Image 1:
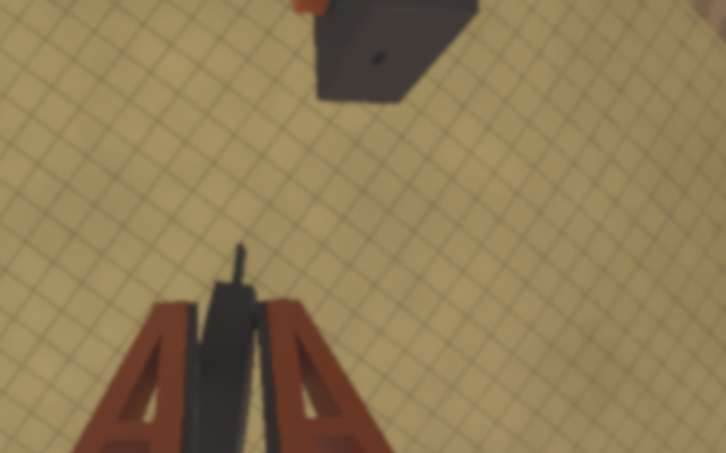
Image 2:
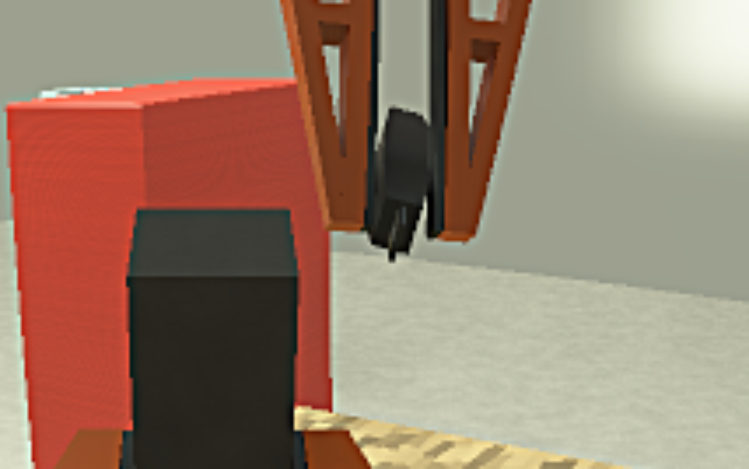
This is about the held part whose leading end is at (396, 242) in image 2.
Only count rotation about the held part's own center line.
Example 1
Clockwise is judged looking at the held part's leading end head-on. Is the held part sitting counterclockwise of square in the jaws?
no
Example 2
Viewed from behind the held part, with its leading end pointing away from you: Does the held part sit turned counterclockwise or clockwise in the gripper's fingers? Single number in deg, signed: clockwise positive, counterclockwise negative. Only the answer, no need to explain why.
-7
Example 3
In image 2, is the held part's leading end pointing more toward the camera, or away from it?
toward
